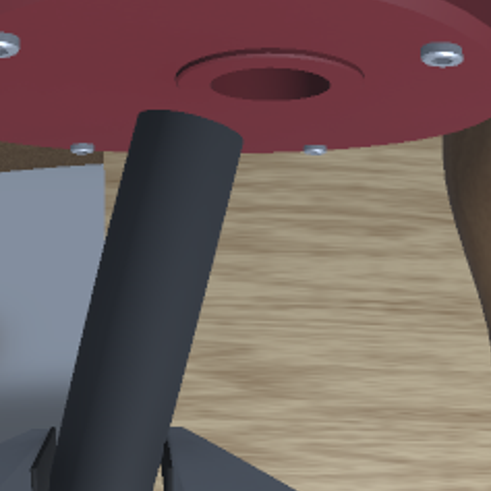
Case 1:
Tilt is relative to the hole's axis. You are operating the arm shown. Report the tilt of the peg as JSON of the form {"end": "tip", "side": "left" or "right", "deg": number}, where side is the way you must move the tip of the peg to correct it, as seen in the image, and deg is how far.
{"end": "tip", "side": "left", "deg": 14.3}
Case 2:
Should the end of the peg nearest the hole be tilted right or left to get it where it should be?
left
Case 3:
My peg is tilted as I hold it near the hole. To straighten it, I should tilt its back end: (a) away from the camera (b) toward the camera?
a
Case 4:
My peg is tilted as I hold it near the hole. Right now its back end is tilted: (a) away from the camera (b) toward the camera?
b
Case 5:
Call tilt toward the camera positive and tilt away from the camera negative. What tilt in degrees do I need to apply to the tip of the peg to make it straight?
+4.0°
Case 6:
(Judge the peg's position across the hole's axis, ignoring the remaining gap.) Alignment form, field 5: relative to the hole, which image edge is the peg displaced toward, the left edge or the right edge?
Left edge
